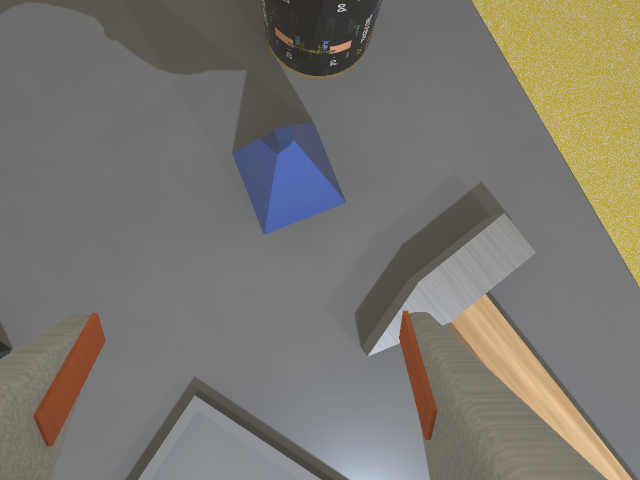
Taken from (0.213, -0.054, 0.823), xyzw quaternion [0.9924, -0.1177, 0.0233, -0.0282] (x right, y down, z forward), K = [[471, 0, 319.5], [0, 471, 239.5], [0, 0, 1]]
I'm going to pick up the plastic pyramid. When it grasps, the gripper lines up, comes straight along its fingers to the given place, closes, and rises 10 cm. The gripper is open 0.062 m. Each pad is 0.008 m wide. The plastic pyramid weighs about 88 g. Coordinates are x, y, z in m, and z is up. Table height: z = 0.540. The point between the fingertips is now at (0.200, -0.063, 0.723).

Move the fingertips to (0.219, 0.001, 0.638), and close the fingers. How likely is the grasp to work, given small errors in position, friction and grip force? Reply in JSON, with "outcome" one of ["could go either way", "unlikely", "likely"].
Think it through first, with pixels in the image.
Open fingertips: (206, 132) and (362, 133)
Their height above the table: 0.098 m
Way in: clear.
Between the pads: nothing. They close 0.004 m short of it.
Answer: {"outcome": "unlikely"}
